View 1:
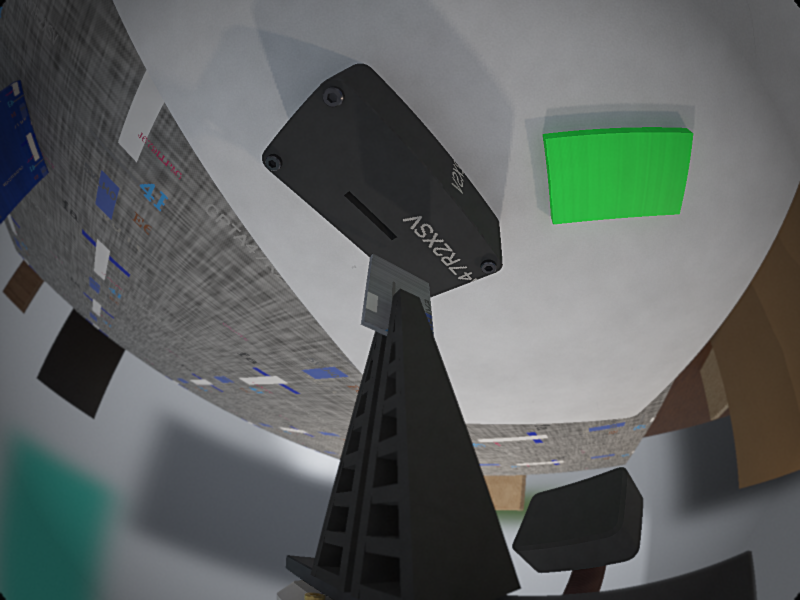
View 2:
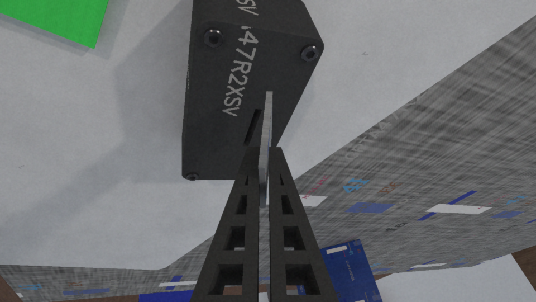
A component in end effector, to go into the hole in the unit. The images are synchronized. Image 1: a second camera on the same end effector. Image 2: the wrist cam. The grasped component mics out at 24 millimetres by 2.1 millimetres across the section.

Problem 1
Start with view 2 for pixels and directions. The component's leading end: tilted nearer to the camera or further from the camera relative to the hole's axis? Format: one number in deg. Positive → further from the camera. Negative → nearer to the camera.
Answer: 4
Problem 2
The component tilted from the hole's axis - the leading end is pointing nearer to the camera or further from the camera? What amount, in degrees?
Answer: 4° further
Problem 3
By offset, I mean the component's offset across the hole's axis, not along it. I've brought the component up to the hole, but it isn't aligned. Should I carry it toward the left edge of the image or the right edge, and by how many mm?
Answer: The left edge, 8.1 mm
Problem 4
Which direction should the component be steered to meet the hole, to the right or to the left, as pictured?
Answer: It should be steered to the left.
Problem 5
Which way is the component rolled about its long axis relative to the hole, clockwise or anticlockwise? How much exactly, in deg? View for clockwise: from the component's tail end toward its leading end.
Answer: 16° anticlockwise
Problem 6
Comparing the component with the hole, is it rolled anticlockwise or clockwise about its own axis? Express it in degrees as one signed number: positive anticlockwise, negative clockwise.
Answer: 16
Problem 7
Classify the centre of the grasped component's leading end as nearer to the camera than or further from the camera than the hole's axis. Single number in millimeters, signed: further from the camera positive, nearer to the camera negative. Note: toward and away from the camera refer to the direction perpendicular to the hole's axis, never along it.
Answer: -17.4
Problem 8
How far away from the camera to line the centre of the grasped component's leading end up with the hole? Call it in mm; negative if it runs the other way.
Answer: 17.4
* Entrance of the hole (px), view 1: (371, 216)
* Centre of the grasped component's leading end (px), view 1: (400, 270)
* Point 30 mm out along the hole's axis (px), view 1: (346, 279)
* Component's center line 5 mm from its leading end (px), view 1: (400, 279)
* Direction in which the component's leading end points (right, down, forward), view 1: [0.00, -0.68, 0.74]
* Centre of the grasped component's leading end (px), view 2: (269, 116)
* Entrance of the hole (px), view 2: (251, 129)
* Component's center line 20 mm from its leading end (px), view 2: (265, 158)
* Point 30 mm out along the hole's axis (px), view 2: (262, 187)
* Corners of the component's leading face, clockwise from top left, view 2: (266, 90), (272, 91), (271, 137), (266, 137)
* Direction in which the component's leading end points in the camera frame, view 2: [0.08, -0.78, 0.62]
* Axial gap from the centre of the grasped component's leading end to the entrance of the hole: 10.3 mm
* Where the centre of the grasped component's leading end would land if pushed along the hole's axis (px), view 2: (264, 97)
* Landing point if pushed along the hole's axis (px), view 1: (405, 250)
